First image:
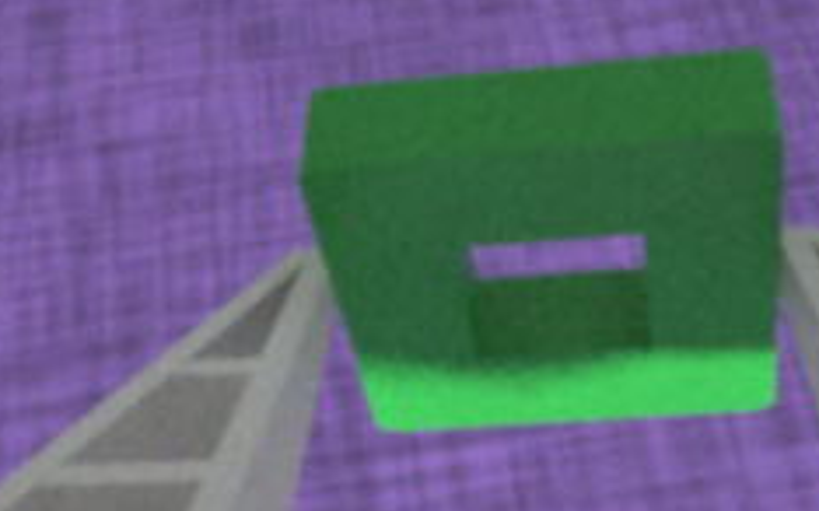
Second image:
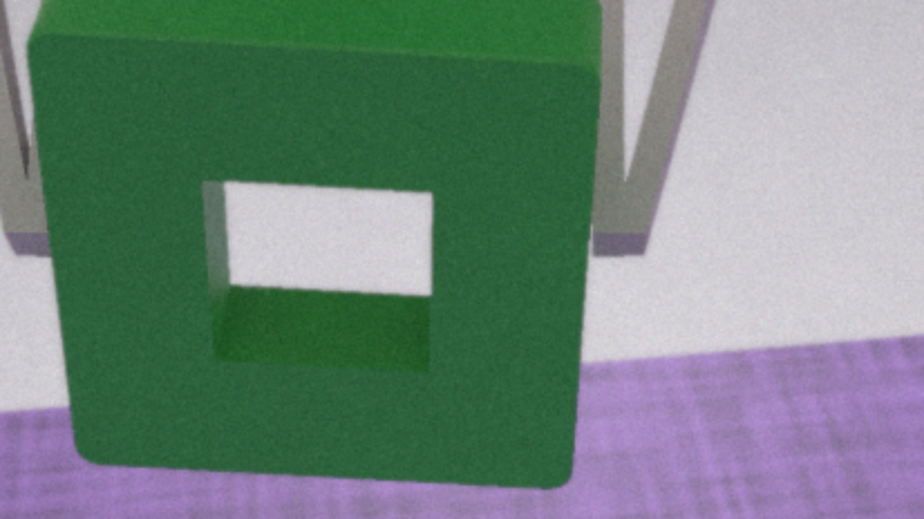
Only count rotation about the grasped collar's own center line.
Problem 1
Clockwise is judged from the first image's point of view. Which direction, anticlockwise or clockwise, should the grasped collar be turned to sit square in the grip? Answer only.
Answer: Clockwise
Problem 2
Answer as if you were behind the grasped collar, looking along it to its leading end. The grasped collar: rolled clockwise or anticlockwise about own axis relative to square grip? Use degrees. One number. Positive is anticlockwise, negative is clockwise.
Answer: +4
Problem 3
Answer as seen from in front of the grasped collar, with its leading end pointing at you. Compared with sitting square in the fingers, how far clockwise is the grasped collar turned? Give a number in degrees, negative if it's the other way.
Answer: +4
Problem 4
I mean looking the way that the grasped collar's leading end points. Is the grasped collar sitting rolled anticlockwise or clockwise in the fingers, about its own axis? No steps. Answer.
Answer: Anticlockwise
